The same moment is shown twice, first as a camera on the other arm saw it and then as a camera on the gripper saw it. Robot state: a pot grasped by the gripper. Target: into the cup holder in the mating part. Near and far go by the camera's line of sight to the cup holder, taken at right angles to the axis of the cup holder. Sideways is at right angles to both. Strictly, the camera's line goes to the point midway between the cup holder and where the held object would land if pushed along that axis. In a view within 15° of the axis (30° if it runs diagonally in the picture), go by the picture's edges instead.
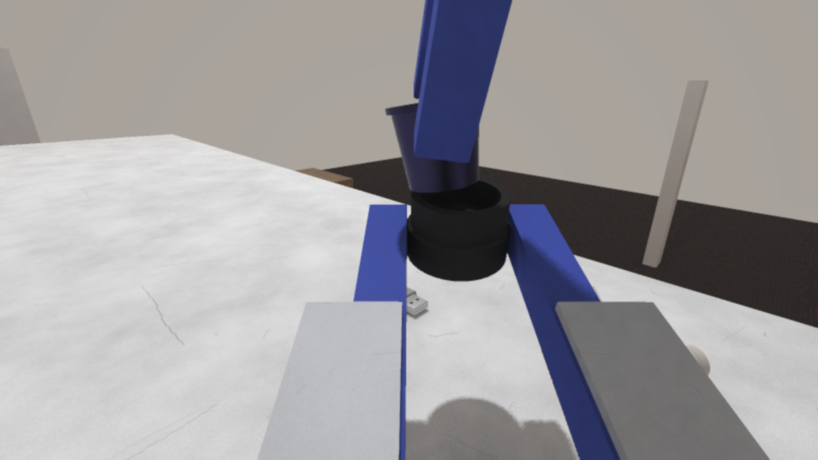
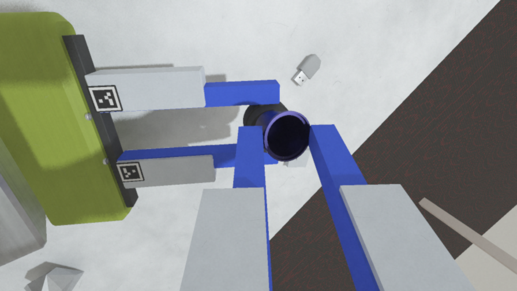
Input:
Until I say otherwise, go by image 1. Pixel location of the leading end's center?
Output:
(443, 183)

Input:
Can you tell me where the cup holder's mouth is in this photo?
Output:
(460, 192)

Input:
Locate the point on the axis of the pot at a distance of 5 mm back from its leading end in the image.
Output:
(441, 168)

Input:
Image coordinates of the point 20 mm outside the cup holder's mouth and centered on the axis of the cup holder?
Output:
(464, 134)

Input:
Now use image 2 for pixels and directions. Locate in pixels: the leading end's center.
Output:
(270, 127)

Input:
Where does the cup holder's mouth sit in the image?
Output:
(272, 132)

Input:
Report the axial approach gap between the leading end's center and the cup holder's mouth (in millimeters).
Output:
4.6 mm

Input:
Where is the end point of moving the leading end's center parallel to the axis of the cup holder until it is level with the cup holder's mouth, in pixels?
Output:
(269, 124)

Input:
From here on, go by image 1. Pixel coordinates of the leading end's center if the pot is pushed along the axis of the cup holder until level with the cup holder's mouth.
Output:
(443, 195)

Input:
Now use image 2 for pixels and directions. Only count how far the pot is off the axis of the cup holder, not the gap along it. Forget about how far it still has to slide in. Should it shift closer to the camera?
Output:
No

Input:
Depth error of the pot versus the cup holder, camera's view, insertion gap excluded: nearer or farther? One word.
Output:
nearer

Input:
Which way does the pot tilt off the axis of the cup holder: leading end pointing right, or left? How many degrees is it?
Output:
left, 13 degrees

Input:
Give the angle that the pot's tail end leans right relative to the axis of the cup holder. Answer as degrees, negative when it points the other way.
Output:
13

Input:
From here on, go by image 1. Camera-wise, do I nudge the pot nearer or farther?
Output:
farther

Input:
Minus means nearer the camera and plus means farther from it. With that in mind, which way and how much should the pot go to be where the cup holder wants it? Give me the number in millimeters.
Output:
+3.1 mm
